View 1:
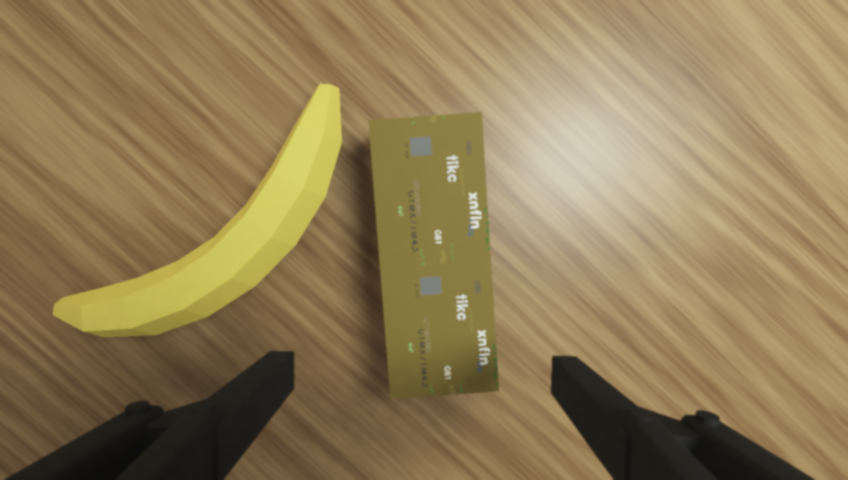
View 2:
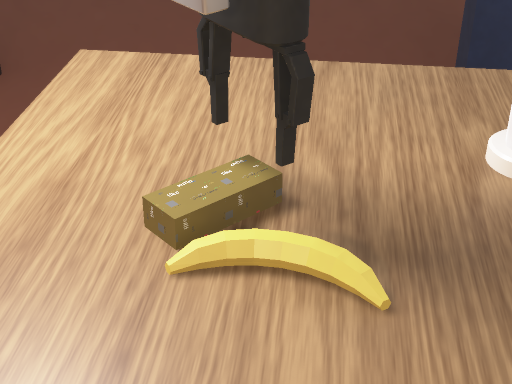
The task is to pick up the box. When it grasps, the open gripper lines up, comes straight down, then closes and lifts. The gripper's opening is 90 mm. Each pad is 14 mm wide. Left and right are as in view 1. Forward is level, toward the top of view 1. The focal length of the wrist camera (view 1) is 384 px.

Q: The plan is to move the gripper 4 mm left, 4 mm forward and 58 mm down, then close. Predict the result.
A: It's held firmly, and lifts cleanly.

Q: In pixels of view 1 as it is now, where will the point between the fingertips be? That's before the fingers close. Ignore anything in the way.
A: (415, 319)

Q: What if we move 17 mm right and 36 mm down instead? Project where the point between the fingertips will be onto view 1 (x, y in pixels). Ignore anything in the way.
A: (461, 340)

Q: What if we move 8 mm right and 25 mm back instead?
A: (445, 442)

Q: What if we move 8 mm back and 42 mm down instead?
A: (423, 354)

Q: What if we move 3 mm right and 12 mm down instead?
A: (430, 360)
